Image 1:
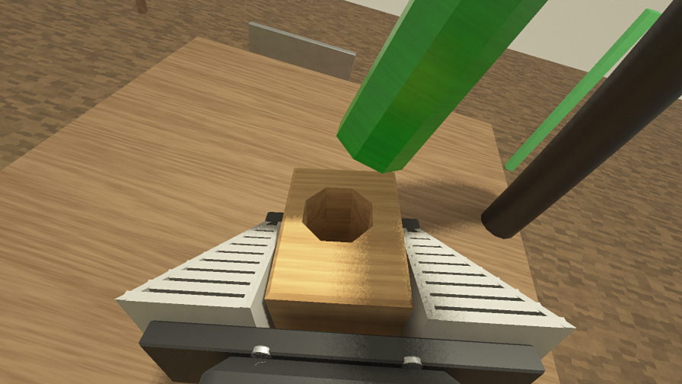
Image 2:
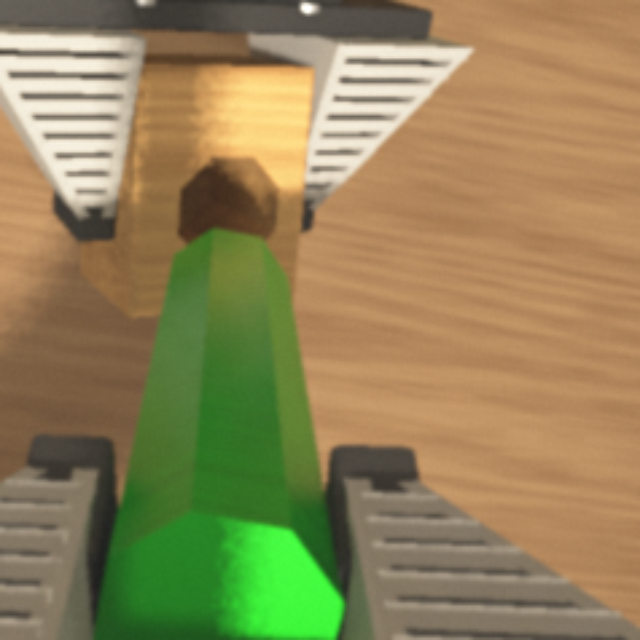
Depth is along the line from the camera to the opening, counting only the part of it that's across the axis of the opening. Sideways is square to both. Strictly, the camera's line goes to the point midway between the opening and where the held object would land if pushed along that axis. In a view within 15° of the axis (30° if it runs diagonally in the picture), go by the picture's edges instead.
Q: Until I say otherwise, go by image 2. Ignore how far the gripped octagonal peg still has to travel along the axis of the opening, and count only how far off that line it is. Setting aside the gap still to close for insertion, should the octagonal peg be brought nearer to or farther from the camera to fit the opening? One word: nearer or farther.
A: farther

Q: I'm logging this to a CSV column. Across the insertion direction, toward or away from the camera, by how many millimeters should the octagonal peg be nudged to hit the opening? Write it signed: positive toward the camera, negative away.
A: -3

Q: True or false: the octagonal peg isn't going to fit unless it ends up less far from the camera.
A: False

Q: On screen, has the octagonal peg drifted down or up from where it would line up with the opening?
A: Down

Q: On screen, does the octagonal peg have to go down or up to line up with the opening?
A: Up

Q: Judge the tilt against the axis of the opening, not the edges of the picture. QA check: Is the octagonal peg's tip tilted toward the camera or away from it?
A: The tip is tilted 21° away from the camera.

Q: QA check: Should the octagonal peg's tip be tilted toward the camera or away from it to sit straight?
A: The tip should be tilted 21° toward the camera.

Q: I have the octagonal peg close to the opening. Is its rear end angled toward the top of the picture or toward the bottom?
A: Bottom
